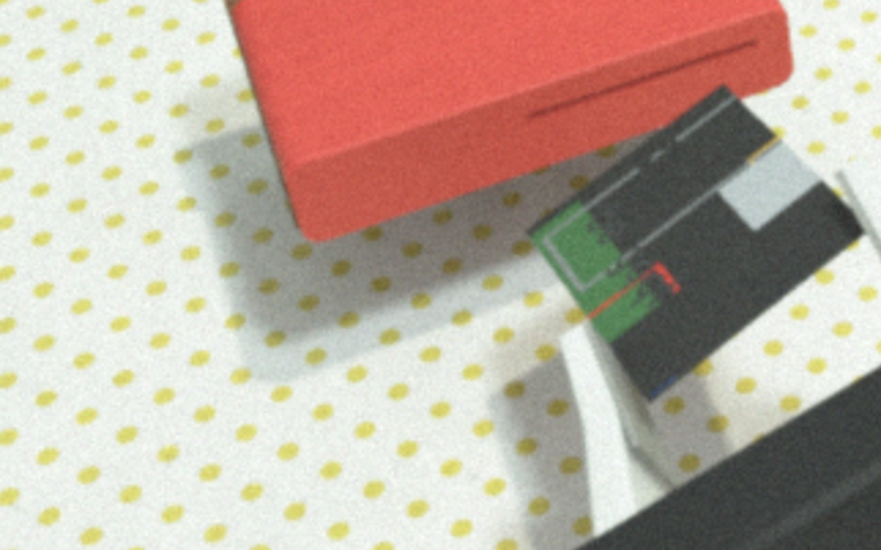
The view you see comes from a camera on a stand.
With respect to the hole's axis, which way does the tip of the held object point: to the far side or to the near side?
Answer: Far side
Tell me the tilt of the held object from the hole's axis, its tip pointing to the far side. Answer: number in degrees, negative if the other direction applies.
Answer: +20
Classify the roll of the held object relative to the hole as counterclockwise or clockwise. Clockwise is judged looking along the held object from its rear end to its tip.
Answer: Counterclockwise
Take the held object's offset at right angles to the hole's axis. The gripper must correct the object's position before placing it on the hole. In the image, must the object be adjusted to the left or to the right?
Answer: To the right
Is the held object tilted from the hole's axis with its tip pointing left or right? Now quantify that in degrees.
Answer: Left, 7°
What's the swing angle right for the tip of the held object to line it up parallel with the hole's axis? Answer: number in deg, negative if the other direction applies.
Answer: +7
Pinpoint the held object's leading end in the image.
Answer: (626, 156)
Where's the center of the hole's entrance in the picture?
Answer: (643, 79)
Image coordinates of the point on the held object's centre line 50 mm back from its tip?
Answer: (700, 243)
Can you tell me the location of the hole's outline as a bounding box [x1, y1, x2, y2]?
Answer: [527, 39, 755, 121]
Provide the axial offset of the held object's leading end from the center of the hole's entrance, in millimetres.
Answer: 22 mm
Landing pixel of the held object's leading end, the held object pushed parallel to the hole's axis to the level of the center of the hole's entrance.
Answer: (596, 92)
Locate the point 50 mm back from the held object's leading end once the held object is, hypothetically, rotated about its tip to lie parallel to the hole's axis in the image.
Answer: (699, 314)
